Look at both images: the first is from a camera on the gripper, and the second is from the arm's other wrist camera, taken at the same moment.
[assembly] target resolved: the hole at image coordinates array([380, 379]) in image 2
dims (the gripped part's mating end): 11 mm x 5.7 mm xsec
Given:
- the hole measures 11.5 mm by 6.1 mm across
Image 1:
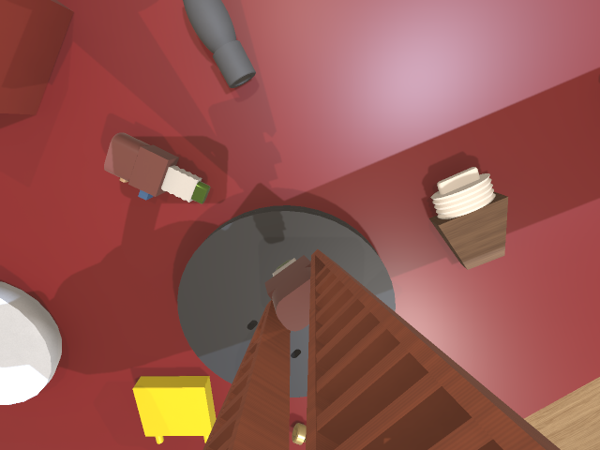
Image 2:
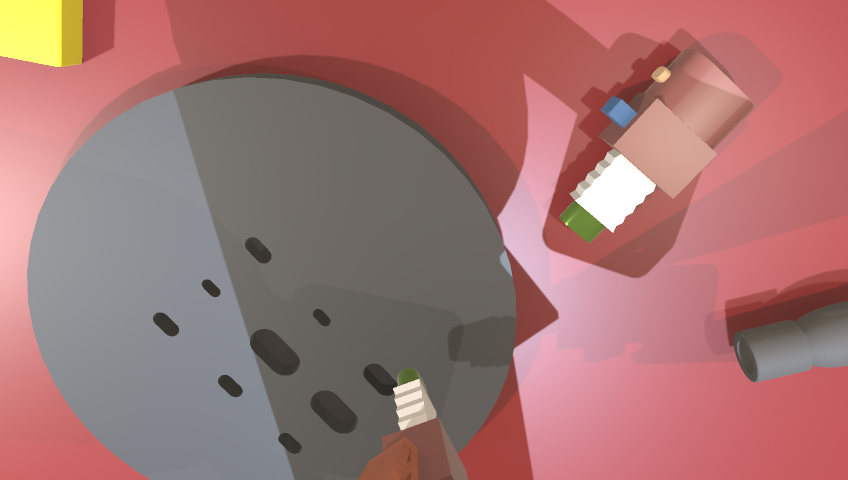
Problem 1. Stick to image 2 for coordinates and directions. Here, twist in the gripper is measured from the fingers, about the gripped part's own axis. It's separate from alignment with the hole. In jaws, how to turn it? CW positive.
-18.7°
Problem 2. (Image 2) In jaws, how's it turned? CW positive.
+18.7°
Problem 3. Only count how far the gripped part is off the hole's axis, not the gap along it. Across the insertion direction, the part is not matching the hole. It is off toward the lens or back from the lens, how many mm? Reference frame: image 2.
Toward the lens, 8 mm.
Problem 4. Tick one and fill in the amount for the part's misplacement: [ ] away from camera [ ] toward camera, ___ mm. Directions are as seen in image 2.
Toward camera, 8 mm
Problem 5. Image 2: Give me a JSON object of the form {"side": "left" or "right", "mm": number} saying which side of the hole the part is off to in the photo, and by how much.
{"side": "right", "mm": 8}
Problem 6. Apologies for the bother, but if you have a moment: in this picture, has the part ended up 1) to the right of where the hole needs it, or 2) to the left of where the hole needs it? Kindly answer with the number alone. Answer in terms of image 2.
1
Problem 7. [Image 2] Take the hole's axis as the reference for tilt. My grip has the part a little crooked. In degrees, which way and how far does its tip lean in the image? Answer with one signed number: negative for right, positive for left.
10.1°
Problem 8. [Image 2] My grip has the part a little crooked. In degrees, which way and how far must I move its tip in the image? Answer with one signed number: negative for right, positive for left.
-10.1°
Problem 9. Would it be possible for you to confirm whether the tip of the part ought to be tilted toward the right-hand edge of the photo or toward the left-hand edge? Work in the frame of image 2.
It ought to be tilted toward the right-hand edge.
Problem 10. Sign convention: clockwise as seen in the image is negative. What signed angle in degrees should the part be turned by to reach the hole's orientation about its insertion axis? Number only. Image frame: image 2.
18.4
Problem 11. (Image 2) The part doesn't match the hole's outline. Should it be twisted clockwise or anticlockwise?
anticlockwise
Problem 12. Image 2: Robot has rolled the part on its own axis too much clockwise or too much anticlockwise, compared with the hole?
clockwise
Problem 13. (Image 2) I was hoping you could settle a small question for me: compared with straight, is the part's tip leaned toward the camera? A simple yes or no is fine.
Yes
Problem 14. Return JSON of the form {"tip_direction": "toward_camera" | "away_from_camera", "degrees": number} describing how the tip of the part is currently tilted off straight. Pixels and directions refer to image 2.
{"tip_direction": "toward_camera", "degrees": 13.7}
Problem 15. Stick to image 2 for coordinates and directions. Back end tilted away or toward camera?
away
